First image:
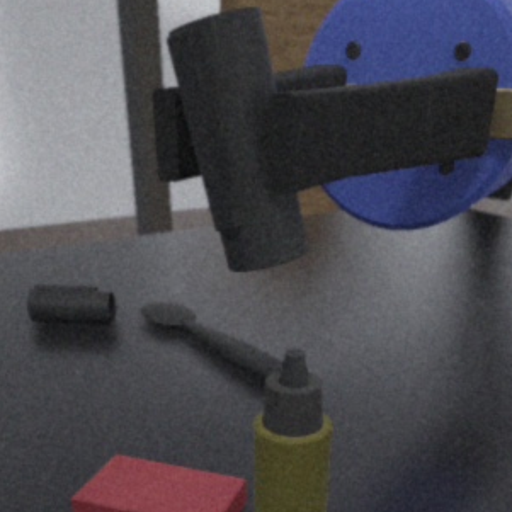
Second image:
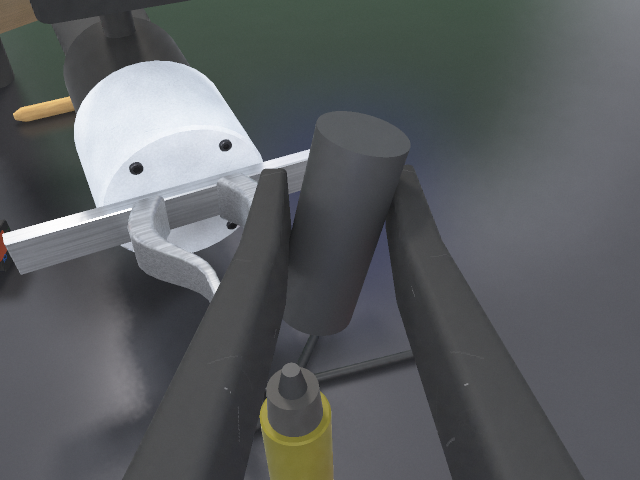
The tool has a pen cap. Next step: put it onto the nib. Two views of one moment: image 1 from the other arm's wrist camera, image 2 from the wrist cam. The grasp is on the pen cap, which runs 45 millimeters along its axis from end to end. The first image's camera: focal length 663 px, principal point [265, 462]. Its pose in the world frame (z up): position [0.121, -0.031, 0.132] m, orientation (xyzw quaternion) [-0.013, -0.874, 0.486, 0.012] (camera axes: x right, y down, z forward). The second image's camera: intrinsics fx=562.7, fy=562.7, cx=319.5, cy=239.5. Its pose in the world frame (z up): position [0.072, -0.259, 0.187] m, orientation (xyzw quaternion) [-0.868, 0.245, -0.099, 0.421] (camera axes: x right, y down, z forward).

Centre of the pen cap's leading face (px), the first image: [268, 259]
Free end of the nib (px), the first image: [295, 353]
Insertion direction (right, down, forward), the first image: [-0.01, 0.85, 0.53]
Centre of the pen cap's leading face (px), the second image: [313, 308]
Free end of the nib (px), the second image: [290, 369]
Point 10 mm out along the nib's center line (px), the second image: [288, 343]
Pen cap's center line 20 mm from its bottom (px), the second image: [333, 239]
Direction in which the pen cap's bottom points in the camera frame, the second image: [-0.21, 0.79, 0.57]
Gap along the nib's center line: 20.8 mm
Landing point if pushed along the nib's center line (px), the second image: [317, 365]
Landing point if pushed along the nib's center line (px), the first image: [267, 349]
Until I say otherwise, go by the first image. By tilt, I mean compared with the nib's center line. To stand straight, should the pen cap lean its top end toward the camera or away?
toward
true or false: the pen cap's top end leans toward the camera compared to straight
false
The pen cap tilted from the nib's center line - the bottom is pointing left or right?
Right
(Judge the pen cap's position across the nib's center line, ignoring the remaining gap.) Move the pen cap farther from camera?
No
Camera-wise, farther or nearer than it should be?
Farther
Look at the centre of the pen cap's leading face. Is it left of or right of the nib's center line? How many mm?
6.4 mm left
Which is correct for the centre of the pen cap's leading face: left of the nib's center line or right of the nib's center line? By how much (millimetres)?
6.4 mm left
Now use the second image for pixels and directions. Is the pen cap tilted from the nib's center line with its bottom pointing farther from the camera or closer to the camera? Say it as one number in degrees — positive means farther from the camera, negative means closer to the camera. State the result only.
-2
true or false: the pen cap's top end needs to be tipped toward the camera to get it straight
true
